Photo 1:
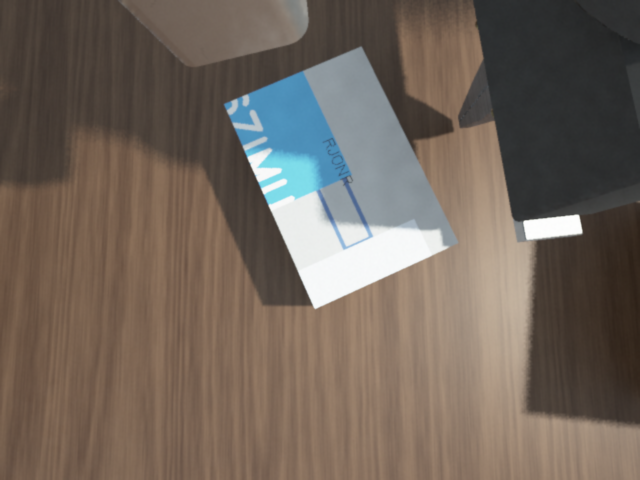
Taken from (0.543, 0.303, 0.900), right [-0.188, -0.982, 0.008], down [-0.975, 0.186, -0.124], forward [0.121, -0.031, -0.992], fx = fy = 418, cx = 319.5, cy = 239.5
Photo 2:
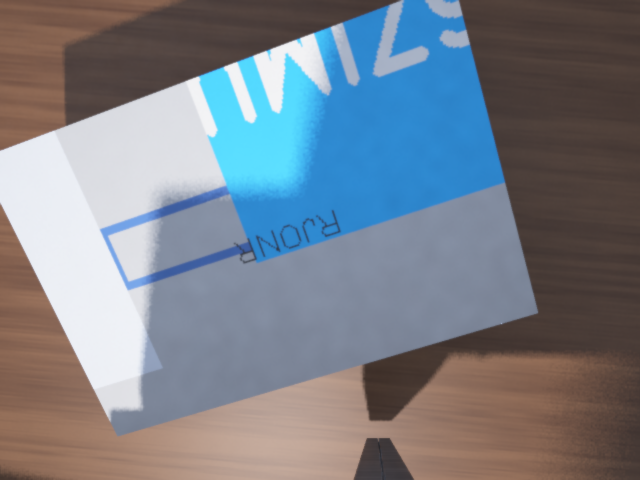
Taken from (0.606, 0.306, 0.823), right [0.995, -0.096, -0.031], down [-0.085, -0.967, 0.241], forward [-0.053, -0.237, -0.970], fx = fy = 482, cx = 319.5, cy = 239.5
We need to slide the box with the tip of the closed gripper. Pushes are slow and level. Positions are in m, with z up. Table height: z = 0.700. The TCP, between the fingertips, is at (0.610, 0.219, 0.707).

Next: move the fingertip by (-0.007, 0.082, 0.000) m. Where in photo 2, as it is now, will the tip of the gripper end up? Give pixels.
(324, 144)

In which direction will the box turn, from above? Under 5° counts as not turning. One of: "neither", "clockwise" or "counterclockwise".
counterclockwise

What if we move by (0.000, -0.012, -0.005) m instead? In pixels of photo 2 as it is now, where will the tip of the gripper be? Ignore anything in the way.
(379, 466)

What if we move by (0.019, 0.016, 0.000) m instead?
(446, 387)
